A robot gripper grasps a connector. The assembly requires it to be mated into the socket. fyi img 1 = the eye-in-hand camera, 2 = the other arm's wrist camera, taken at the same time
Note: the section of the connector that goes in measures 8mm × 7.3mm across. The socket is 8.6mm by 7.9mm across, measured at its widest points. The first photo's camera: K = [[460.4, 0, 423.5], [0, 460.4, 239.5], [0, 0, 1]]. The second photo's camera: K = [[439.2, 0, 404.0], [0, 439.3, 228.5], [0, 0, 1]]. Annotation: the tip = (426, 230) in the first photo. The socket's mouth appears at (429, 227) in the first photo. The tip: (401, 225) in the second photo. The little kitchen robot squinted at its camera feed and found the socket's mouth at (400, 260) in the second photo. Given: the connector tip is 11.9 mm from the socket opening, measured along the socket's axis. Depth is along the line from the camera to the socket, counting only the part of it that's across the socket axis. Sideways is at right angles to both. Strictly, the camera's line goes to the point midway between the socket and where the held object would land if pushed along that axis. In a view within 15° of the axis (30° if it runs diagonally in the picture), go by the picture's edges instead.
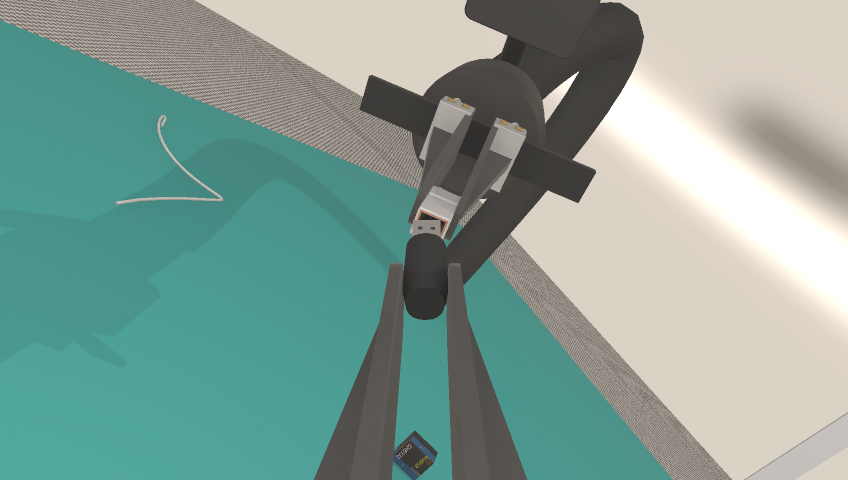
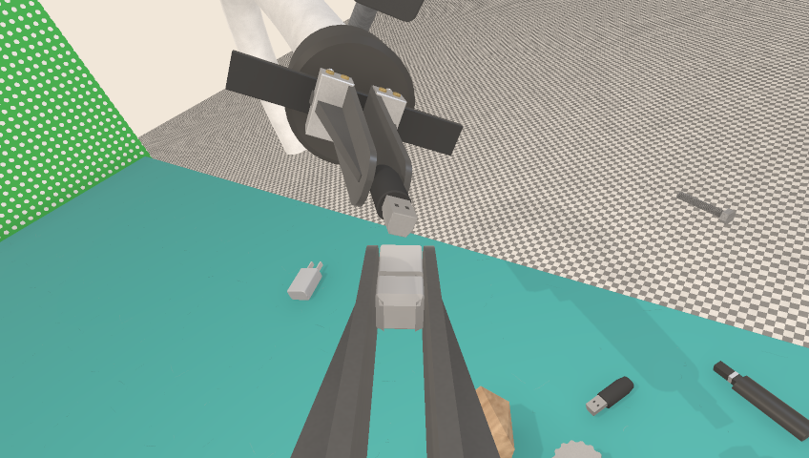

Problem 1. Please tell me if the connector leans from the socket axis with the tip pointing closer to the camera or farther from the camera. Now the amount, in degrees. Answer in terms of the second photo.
1 deg farther
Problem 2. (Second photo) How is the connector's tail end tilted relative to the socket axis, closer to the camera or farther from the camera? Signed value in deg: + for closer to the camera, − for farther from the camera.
1
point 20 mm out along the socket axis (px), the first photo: (415, 254)
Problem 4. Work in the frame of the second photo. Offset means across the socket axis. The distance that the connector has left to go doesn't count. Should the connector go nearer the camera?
No
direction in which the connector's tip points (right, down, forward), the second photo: [0.20, 0.50, -0.84]
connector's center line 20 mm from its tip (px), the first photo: (425, 265)
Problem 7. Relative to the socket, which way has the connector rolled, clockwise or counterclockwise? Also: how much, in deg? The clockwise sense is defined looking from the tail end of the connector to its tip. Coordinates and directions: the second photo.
20 deg counterclockwise
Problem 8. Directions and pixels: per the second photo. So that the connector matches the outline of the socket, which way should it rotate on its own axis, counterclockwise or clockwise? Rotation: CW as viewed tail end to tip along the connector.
clockwise
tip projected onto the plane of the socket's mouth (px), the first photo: (434, 215)
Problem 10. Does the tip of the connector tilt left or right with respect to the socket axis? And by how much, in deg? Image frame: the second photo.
12 deg right
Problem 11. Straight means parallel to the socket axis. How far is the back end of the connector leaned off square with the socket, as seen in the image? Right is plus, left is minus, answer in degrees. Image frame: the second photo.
-12°
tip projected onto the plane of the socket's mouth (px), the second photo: (401, 246)
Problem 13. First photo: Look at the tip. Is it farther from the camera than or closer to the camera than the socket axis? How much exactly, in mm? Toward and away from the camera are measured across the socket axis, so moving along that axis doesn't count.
4.5 mm closer
